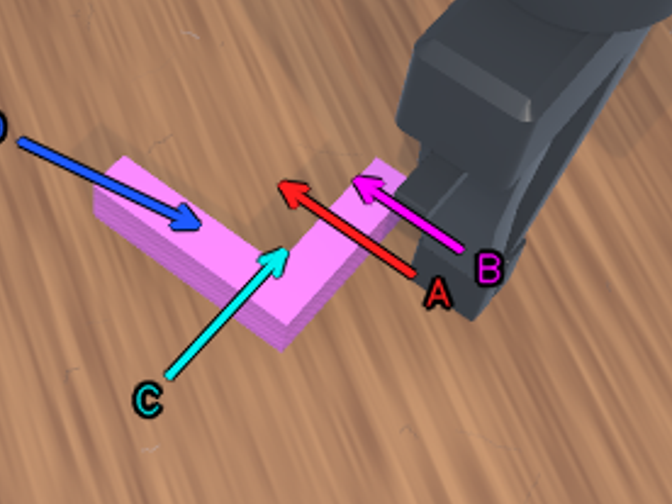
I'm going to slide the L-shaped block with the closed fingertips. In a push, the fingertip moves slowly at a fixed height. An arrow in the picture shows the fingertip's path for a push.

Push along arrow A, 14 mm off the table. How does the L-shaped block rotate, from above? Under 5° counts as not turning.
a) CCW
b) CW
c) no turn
a

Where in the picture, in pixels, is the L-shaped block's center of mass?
(258, 246)

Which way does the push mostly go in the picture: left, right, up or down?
left
